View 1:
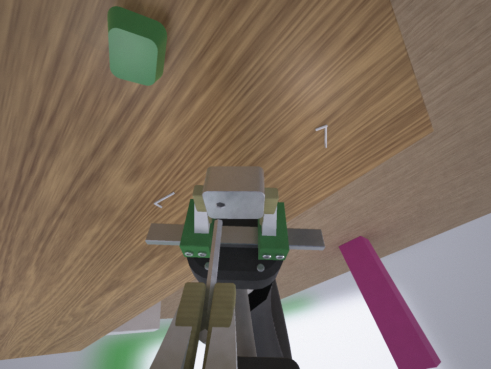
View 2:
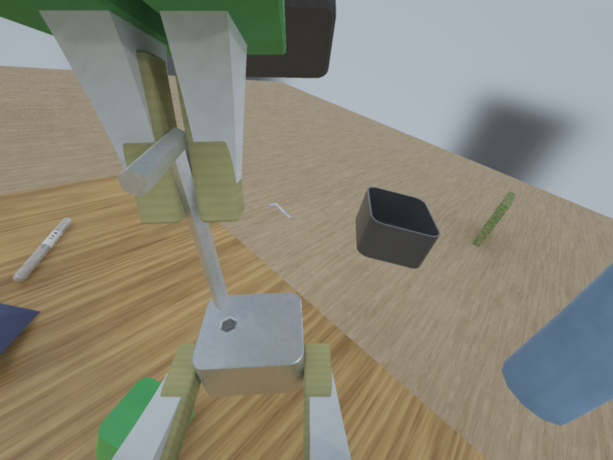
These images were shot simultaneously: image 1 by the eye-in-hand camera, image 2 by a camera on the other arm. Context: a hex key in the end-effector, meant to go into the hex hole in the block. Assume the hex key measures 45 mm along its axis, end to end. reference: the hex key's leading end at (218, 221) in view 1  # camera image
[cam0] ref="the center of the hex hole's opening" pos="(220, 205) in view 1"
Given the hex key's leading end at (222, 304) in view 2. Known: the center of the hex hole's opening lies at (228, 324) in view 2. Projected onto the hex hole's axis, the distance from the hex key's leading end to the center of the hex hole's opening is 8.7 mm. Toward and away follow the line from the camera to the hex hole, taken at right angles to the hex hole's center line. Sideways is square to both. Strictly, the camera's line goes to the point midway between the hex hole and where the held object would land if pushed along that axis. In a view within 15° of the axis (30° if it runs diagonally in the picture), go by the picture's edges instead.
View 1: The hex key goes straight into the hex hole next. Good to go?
Yes. It's lined up and straight, so push it straight in.
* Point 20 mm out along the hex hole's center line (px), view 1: (215, 244)
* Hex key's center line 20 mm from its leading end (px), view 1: (213, 265)
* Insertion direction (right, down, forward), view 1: [0.02, -0.76, 0.64]
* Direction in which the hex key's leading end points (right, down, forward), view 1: [0.02, -0.76, 0.64]
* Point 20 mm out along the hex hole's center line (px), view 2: (213, 274)
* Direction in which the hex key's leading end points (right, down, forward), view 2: [0.00, 0.80, 0.60]
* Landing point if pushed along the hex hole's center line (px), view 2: (228, 324)
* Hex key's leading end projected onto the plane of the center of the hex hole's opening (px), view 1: (220, 205)
